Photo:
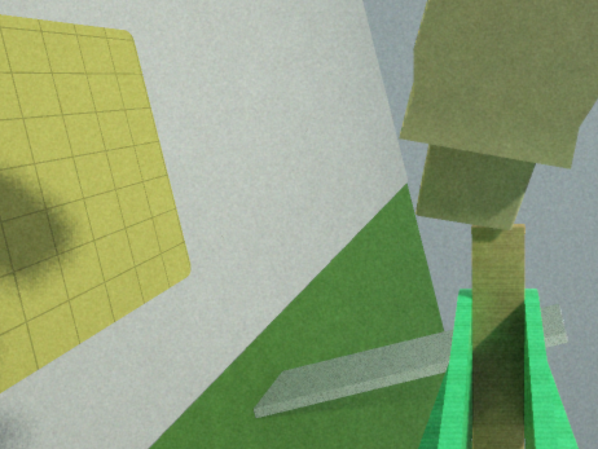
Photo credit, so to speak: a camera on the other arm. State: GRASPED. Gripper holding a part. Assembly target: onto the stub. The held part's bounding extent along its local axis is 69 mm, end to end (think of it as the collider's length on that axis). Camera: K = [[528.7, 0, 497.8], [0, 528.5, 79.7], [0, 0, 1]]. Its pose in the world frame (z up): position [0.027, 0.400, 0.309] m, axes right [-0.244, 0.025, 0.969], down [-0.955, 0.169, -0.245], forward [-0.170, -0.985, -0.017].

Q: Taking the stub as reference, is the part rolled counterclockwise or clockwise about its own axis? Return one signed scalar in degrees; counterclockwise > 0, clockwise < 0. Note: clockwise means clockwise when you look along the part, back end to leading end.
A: +3
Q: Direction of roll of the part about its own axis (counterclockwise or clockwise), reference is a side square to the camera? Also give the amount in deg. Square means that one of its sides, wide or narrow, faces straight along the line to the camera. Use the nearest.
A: 8 deg counterclockwise
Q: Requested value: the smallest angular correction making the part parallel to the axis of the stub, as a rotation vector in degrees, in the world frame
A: [7, 13, -27]
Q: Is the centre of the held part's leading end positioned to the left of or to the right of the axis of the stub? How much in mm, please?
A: 4.6 mm left
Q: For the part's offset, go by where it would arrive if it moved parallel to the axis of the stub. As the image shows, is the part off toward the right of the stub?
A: No
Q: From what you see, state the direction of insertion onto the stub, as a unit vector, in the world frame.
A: [-0.97, 0.06, -0.25]
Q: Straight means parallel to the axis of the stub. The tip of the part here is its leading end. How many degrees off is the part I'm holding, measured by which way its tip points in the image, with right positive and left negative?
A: -12°
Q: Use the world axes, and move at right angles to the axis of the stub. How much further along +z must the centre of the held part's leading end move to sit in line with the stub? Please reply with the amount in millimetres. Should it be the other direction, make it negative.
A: +4.5
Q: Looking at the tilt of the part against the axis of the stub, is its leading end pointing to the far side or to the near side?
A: far side
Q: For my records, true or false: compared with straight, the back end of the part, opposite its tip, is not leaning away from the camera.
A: True
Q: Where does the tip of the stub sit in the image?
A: [498, 225]
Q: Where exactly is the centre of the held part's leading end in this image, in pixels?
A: [465, 205]
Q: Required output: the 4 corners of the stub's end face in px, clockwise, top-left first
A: [471, 223], [524, 223], [525, 227], [471, 227]
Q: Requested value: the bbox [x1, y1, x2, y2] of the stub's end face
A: [471, 223, 525, 227]
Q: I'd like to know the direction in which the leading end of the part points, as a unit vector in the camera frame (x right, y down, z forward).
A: [-0.22, 0.81, 0.55]
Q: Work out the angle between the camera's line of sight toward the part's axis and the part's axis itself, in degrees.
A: 43
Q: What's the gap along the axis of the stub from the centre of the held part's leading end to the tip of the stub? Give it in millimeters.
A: 2.9 mm
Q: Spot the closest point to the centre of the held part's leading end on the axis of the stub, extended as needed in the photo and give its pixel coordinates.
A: [498, 205]
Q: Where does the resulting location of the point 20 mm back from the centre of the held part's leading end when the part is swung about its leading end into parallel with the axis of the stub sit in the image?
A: [464, 62]
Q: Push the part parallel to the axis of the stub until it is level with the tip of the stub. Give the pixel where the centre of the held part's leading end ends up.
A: [465, 225]
